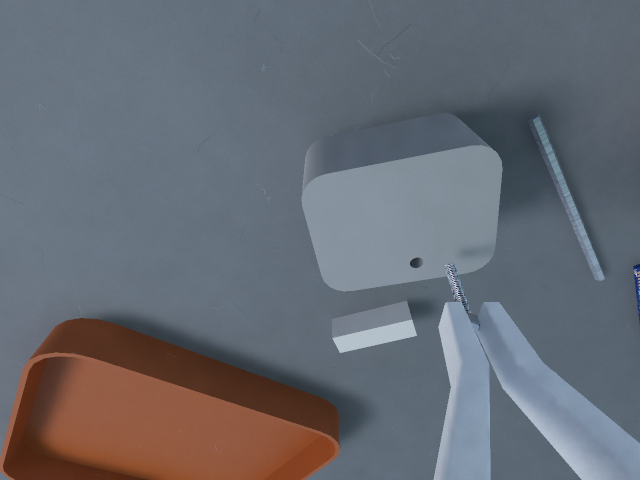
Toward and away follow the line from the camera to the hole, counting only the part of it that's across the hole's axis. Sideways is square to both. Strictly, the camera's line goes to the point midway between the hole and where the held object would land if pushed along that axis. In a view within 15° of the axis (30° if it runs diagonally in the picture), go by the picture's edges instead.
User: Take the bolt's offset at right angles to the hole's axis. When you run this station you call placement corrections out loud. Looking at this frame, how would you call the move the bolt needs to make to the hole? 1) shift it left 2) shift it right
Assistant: 1
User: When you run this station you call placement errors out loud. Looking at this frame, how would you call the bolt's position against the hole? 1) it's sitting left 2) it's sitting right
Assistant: 2
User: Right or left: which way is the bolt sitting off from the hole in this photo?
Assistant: right
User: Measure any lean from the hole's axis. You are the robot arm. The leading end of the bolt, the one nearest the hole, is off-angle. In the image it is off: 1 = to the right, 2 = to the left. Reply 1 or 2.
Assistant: 1
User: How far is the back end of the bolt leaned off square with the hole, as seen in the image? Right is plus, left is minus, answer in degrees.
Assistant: -5°
